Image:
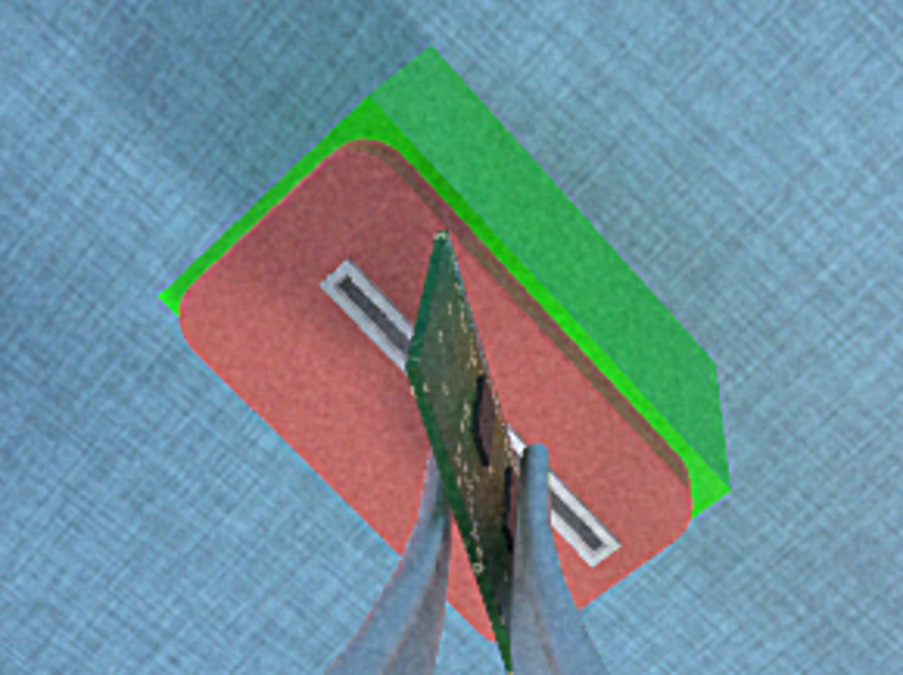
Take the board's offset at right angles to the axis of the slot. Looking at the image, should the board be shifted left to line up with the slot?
Yes

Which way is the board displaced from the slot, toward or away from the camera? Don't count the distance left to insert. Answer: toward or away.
toward

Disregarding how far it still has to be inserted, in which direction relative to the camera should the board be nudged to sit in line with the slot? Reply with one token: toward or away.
away

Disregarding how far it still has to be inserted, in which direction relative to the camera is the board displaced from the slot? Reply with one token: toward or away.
toward

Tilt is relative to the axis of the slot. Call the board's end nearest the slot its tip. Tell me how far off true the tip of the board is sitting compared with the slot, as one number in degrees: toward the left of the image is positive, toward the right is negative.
6°

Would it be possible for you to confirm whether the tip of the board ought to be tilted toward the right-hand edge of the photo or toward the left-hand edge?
It ought to be tilted toward the right-hand edge.

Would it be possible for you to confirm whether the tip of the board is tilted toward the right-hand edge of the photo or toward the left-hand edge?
It is tilted toward the left-hand edge.

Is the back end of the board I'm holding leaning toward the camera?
No.

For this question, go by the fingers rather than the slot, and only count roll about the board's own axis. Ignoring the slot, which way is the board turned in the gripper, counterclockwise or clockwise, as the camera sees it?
It's turned counterclockwise in the gripper.

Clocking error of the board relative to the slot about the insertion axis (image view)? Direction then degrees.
CW 28 deg

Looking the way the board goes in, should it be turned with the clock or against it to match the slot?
Against it
